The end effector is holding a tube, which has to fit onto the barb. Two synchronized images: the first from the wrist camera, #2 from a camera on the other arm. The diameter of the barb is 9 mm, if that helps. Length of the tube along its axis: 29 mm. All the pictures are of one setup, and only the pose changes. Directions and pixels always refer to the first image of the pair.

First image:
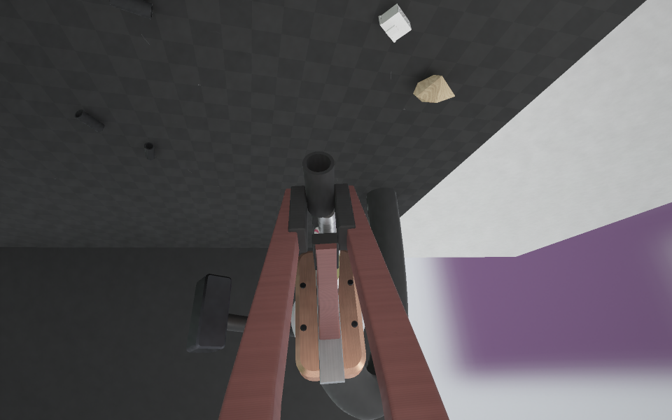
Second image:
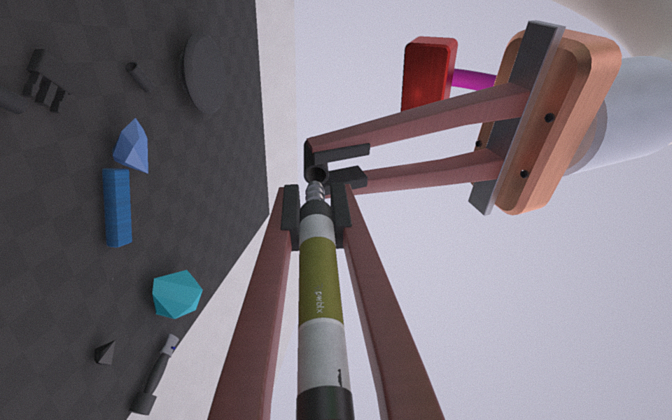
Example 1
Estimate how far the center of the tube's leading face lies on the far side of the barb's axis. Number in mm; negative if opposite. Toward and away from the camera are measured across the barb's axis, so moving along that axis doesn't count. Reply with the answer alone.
-1.0

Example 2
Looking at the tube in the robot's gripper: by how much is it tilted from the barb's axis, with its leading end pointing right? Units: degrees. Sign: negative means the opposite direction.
0

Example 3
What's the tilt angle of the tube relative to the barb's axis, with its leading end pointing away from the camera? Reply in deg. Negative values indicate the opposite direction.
0

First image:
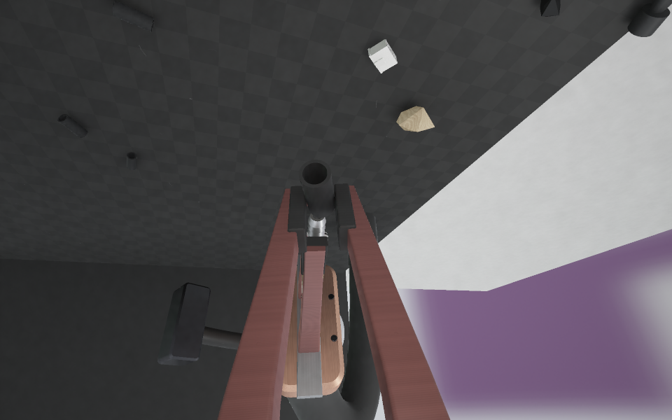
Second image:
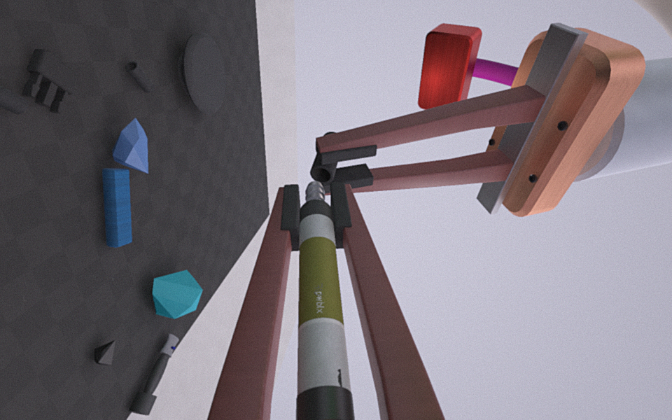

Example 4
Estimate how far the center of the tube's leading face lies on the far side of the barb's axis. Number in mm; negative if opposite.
-3.6

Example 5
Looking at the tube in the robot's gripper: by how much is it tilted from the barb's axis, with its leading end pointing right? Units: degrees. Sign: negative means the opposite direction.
7

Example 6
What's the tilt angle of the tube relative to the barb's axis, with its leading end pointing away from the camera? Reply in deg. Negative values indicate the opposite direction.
16

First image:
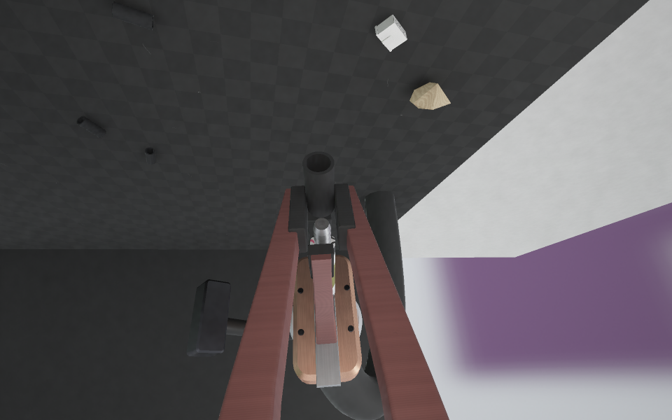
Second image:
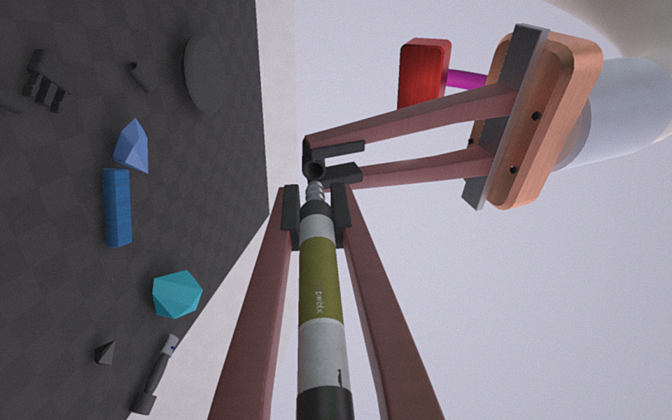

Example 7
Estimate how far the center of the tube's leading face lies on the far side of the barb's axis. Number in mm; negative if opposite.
0.0

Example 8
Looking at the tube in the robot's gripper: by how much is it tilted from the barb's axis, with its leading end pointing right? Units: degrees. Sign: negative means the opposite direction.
0

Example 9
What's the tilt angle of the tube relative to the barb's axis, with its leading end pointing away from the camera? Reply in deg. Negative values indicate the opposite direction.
0
